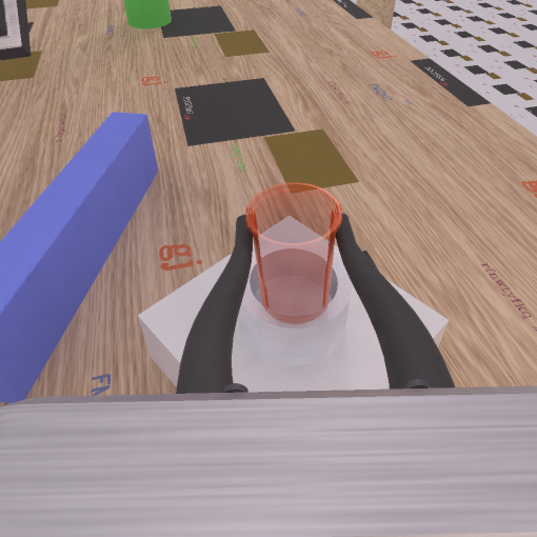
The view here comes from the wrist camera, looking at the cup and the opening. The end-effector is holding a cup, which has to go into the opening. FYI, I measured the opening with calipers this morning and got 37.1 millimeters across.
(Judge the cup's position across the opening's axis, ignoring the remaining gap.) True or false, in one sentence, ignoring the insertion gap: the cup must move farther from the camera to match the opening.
True, it must move farther from the camera.

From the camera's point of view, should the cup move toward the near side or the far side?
Toward the far side.

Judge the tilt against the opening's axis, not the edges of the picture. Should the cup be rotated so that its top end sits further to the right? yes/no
yes

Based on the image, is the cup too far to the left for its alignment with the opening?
No

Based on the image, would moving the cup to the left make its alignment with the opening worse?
No

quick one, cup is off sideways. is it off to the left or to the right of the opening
to the right
